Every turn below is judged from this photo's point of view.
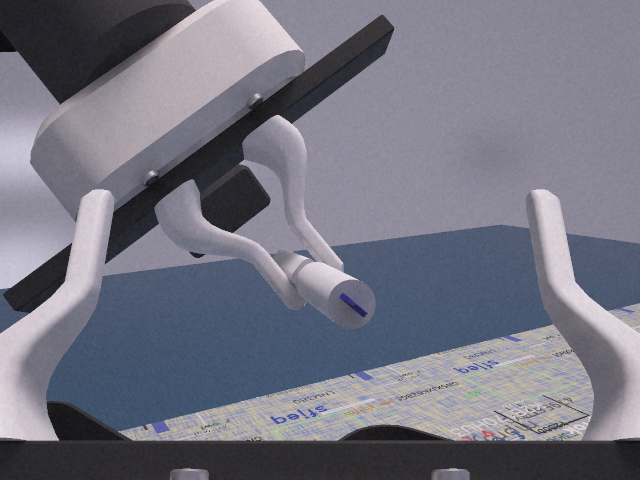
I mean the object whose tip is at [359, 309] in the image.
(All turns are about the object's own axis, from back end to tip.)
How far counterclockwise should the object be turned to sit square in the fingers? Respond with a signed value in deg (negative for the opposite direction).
-13
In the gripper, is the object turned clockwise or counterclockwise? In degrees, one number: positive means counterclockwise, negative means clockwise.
13
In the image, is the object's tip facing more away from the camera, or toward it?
Toward
